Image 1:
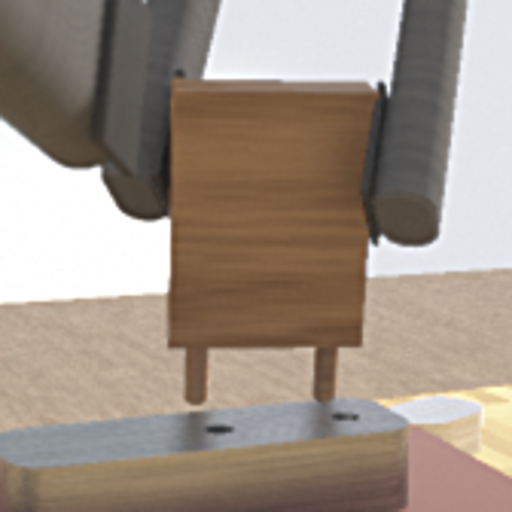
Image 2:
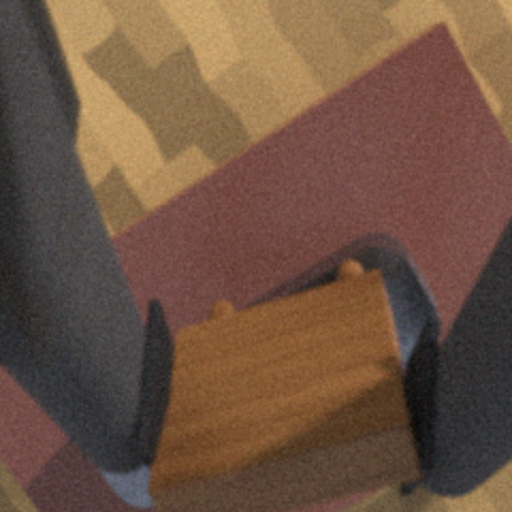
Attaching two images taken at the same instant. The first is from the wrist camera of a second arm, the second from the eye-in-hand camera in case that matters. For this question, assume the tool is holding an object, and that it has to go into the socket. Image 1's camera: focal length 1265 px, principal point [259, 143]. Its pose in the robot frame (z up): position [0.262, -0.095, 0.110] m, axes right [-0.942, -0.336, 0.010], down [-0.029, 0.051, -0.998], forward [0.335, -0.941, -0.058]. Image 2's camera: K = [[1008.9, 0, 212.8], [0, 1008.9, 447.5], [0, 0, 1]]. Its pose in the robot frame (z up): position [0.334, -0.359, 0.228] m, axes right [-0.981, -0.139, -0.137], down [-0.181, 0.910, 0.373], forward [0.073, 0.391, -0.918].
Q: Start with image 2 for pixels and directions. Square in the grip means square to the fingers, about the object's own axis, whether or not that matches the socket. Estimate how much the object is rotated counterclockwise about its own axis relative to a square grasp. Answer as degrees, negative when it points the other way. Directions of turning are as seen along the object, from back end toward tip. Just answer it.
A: 21
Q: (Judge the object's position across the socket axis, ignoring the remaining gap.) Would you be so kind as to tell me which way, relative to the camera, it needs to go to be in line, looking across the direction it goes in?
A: Away from the camera
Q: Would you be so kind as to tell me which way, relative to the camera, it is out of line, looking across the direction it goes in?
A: Toward the camera
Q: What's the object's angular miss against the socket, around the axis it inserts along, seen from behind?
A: 14 degrees clockwise
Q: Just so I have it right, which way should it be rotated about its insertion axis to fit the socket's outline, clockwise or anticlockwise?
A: Anticlockwise
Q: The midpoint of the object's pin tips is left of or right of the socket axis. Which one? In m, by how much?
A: Left, 0.0086 m
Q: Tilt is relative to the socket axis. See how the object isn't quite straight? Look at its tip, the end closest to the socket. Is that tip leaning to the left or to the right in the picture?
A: Left
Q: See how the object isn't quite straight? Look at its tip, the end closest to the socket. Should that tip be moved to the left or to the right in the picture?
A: Right
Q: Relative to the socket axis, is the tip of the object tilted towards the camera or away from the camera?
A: Towards
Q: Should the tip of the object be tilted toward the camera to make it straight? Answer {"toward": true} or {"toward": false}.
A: {"toward": false}
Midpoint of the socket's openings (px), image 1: [283, 423]
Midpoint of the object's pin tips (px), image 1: [259, 400]
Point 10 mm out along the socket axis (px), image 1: [284, 367]
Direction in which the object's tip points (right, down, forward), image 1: [-0.04, 0.96, 0.27]
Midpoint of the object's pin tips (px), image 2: [284, 290]
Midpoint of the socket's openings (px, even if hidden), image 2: [319, 352]
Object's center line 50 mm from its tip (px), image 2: [284, 442]
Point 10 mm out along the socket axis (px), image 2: [316, 368]
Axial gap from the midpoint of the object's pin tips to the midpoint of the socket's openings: 0.0007 m
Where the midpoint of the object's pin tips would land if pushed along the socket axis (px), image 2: [284, 289]
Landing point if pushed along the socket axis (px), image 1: [259, 403]
